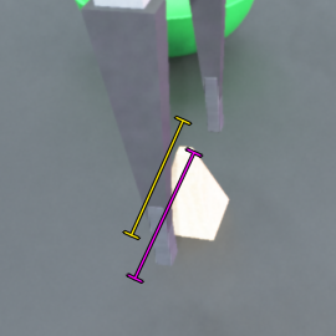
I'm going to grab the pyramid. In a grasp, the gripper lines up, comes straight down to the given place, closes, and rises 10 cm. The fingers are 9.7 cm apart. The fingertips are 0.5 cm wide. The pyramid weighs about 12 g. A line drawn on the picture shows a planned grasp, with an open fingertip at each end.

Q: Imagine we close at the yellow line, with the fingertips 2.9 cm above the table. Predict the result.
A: The fingers miss it, and close on air.
